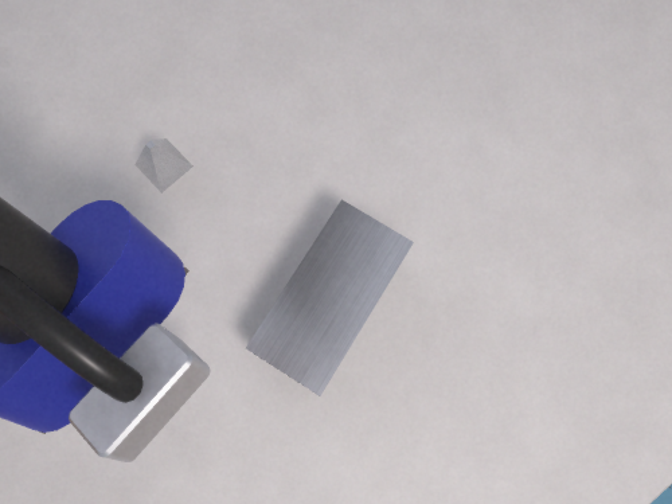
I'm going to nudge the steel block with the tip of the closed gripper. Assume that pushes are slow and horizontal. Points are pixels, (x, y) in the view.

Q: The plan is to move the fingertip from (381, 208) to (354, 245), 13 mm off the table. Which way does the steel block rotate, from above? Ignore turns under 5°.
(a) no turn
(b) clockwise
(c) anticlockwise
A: a
